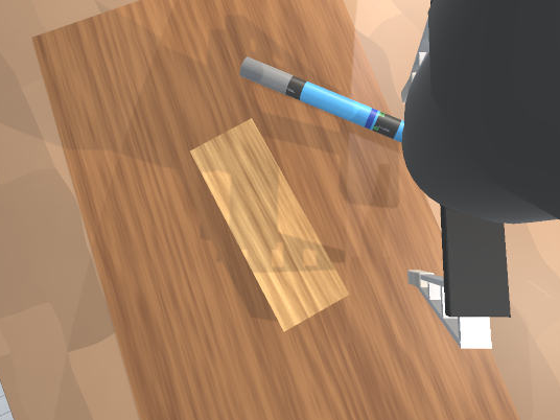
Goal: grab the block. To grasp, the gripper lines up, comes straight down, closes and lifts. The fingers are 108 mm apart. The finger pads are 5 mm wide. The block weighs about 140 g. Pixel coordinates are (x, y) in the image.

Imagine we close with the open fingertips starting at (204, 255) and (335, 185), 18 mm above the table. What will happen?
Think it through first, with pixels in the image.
Way in: clear.
The fingers overlap it by 15 mm from their tips.
Width at the pads: 49 mm
Once gripped, the pads press on it head-on.
Weight: about 140 g
Center of mass: (269, 222), 1 mm horizontally from the middle of where it's gripped
The pads can hold that.
Answer: It's held firmly, and lifts cleanly.
